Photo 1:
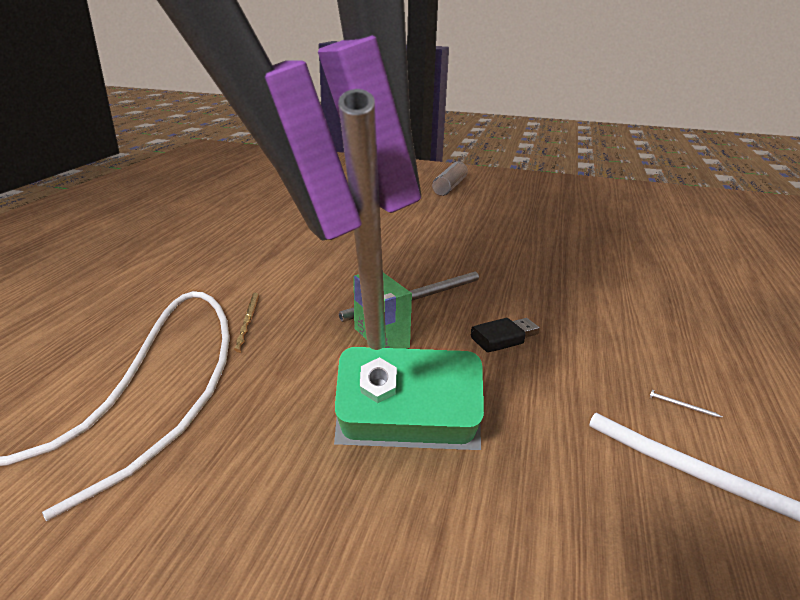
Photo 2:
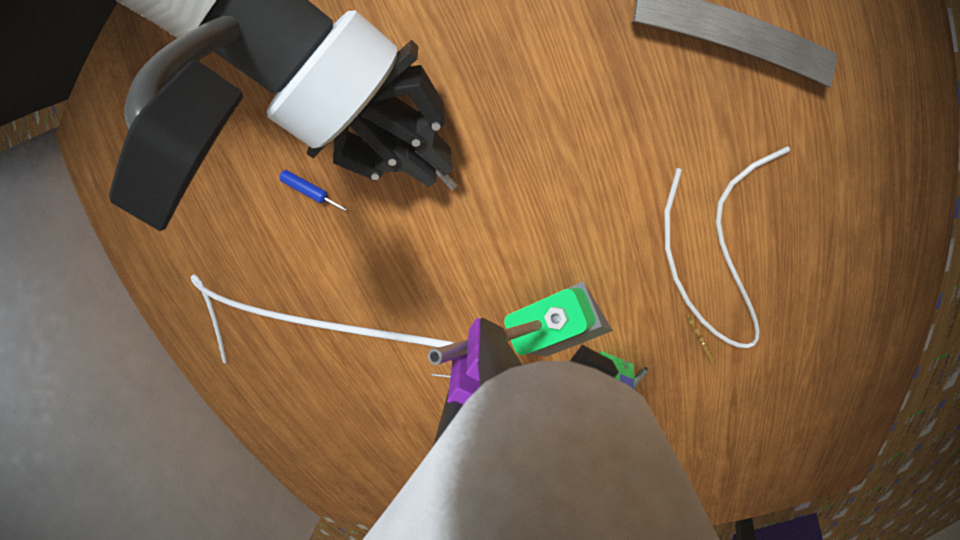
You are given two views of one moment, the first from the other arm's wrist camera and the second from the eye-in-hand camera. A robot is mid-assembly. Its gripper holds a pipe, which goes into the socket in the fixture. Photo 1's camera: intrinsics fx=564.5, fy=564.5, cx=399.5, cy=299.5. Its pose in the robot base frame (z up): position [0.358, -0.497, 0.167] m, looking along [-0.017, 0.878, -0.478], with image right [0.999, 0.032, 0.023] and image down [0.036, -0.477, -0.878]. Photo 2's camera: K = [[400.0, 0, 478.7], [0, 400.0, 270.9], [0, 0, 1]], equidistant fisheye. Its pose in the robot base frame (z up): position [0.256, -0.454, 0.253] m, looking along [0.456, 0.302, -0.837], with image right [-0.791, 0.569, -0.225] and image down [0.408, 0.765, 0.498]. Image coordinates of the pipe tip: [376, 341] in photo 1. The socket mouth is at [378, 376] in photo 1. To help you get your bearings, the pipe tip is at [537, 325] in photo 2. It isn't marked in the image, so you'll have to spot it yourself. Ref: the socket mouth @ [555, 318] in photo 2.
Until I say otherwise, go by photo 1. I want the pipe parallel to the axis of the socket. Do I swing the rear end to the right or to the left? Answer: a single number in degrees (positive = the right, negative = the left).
0

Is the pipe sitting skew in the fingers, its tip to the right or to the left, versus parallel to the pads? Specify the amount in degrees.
0°
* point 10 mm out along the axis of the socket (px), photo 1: [377, 366]
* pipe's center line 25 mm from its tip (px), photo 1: [373, 306]
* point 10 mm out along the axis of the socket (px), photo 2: [550, 320]
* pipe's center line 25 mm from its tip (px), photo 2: [519, 330]
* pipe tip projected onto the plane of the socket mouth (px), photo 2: [555, 319]
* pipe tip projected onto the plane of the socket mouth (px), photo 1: [379, 375]
